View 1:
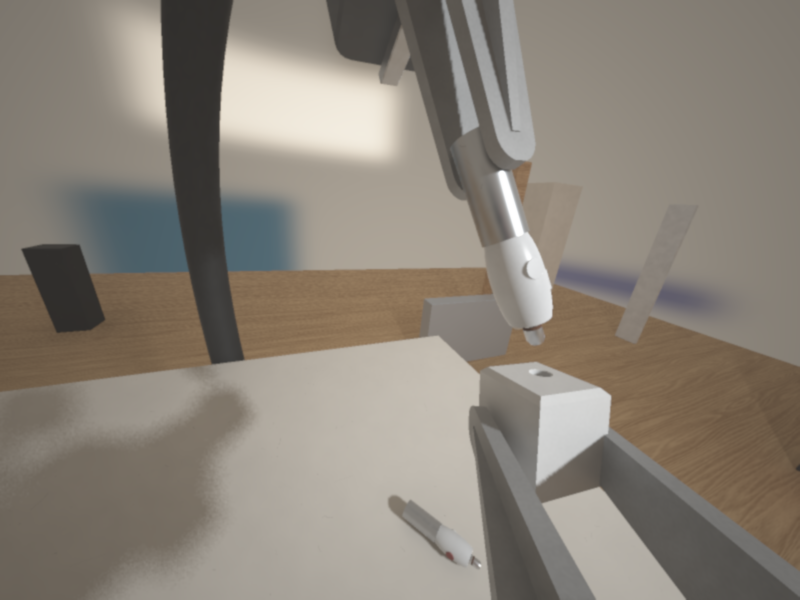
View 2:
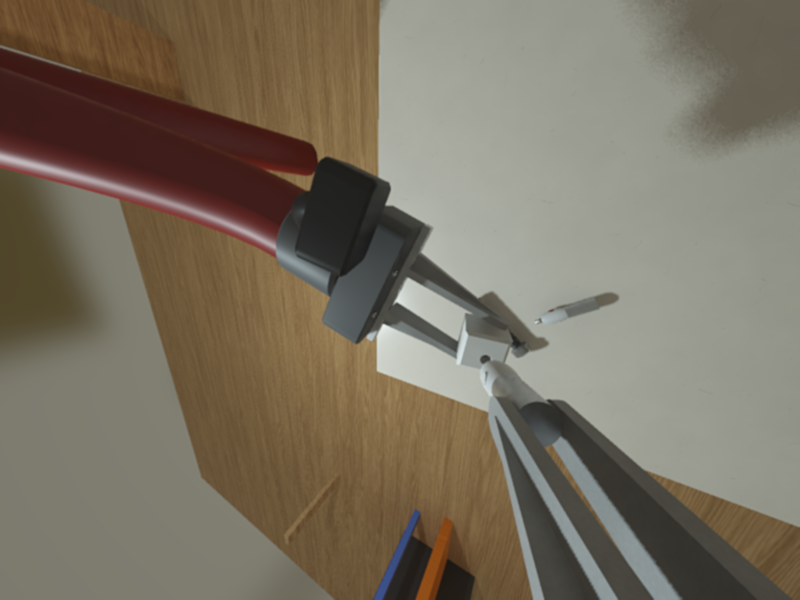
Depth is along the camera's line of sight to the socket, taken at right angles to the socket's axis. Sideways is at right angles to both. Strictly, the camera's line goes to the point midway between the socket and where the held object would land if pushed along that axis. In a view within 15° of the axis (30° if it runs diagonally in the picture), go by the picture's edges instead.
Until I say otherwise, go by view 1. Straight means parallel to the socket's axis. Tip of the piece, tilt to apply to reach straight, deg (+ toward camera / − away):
13°

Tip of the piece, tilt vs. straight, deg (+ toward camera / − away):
-13°

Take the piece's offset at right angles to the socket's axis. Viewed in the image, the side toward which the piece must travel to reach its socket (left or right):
Right

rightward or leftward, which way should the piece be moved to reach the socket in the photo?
rightward

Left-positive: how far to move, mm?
-2 mm

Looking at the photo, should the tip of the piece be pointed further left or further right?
It should be pointed further left.

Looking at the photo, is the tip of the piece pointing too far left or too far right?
It's pointing too far right.
